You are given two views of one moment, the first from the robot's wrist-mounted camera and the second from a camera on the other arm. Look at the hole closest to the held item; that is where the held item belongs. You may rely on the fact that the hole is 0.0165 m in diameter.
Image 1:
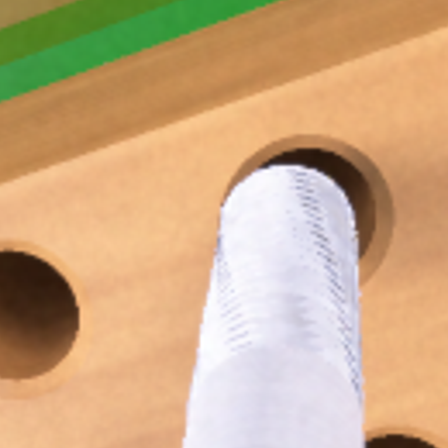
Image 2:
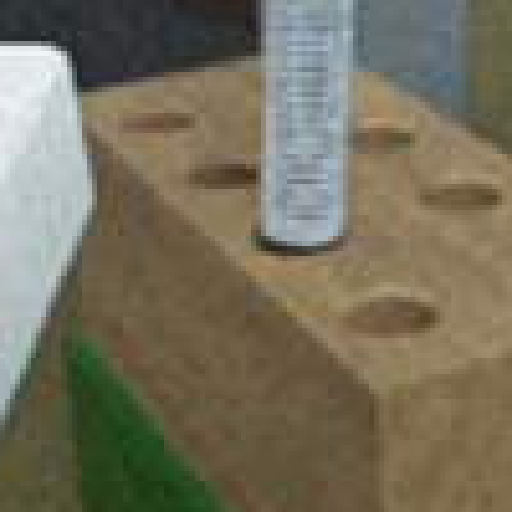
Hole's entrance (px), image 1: (306, 222)
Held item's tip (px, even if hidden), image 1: (287, 229)
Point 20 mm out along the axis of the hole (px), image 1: (311, 272)
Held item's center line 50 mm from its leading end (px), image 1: (275, 421)
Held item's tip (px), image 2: (301, 228)
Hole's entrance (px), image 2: (300, 233)
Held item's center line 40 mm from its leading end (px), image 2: (308, 37)
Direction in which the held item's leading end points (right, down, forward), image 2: [-0.05, 0.93, 0.36]
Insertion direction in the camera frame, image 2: [0.03, 0.94, 0.34]
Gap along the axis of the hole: 2.2 mm
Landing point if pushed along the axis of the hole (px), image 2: (302, 238)
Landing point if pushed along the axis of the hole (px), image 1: (287, 224)

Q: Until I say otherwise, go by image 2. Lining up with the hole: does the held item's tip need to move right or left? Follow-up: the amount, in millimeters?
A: Left, 0.4 mm

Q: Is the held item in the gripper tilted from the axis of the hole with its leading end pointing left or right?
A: Left

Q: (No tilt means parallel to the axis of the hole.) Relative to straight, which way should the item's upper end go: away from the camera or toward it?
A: Its upper end should go away from the camera.

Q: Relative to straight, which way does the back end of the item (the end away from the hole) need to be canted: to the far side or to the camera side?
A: Far side

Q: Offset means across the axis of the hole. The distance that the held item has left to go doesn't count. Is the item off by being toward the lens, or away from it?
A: Toward the lens, 2.2 mm.

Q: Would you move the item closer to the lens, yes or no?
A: No
